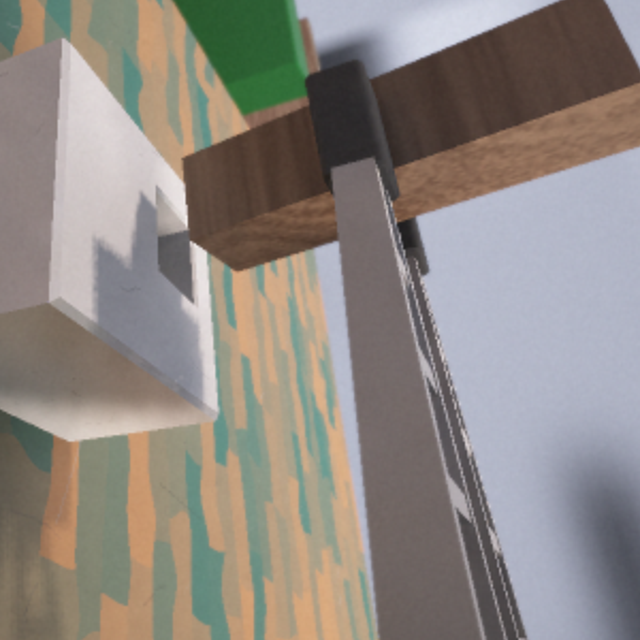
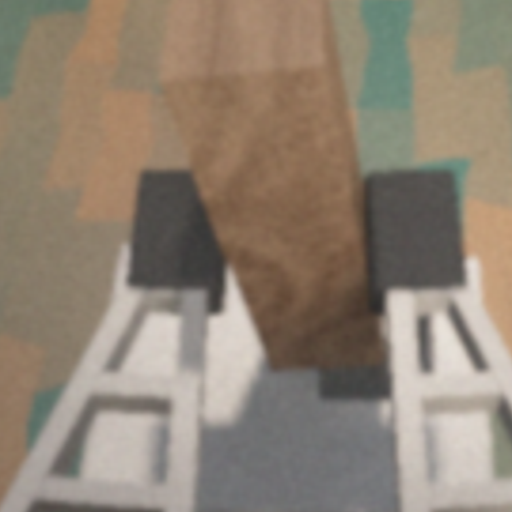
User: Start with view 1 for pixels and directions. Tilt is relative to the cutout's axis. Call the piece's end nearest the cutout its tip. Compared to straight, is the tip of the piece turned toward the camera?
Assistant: No
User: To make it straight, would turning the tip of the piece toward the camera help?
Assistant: Yes
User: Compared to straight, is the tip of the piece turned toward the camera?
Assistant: No
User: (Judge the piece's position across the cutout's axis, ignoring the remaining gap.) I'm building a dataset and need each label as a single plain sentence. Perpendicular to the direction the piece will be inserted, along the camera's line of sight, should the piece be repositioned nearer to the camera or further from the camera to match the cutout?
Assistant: It should be repositioned further from the camera.
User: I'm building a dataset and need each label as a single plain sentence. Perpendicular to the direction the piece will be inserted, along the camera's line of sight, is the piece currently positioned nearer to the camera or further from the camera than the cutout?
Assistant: It is positioned nearer to the camera.
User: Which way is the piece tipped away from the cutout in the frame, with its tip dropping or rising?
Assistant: dropping
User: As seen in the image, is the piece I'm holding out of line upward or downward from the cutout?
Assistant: upward
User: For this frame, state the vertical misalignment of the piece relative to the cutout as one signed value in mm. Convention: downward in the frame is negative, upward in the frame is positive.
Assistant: +3.7 mm
